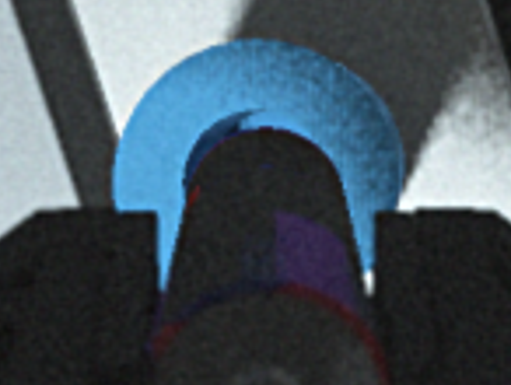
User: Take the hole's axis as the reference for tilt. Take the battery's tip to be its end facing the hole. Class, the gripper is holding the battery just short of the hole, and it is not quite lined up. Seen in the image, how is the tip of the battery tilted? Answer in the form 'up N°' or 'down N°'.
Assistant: up 8°
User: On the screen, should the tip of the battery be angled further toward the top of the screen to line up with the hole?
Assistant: No
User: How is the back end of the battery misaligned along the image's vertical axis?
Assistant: Tilted down
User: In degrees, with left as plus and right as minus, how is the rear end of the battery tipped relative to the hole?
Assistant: -5°
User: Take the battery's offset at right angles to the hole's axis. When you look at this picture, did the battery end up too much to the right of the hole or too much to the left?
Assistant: right
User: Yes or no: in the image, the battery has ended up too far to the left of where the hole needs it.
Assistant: No
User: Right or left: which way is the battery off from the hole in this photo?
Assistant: It's off to the right.
